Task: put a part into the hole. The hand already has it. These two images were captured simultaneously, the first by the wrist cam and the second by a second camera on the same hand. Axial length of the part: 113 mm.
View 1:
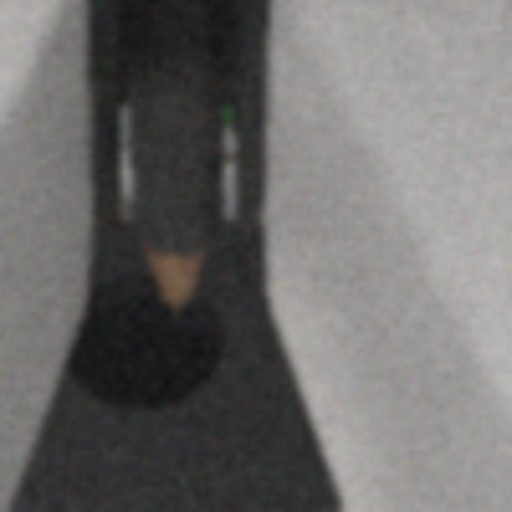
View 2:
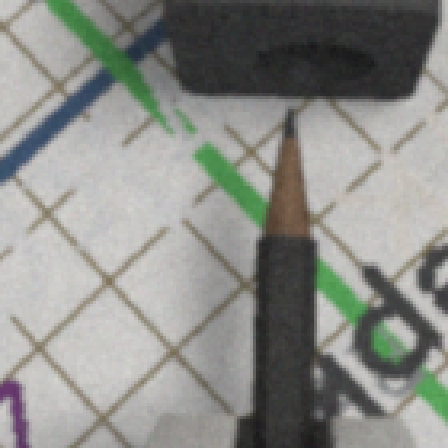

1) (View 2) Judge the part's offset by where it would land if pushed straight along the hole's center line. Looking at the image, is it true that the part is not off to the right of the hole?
Yes
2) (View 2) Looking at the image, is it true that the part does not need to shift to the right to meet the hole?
No
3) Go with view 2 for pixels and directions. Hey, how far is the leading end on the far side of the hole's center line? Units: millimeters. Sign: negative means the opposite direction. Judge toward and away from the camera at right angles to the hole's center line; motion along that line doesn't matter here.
-0.7
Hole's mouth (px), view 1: [142, 339]
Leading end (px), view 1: [176, 315]
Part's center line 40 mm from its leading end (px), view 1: [178, 61]
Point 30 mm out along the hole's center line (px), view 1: [138, 172]
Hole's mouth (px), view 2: [317, 64]
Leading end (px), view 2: [290, 107]
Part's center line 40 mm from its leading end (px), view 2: [282, 428]
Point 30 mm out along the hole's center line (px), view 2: [311, 295]
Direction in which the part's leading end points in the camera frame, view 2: [0.01, -0.99, 0.10]
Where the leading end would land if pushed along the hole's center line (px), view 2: [292, 62]
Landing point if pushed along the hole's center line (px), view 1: [176, 345]
